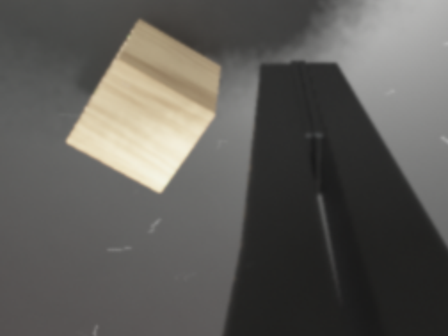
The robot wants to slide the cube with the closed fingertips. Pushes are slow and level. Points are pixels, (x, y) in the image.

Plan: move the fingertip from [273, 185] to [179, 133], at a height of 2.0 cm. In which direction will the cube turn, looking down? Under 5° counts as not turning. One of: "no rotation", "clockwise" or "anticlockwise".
no rotation
